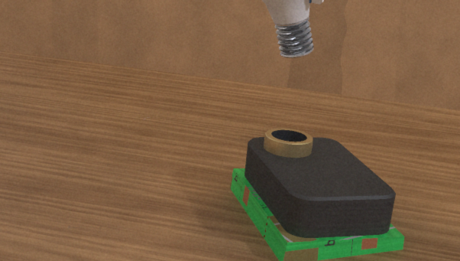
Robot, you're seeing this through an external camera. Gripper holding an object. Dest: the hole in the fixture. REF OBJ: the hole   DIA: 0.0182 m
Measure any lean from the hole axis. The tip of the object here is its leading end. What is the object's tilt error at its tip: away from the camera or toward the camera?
The tip is off by 9° away from the camera.

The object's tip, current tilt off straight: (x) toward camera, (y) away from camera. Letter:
y

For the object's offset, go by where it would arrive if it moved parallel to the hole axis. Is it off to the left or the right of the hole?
left

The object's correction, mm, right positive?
1.3 mm

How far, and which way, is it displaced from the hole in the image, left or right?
1.3 mm left

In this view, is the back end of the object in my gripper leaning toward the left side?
Yes

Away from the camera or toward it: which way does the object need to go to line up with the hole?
away
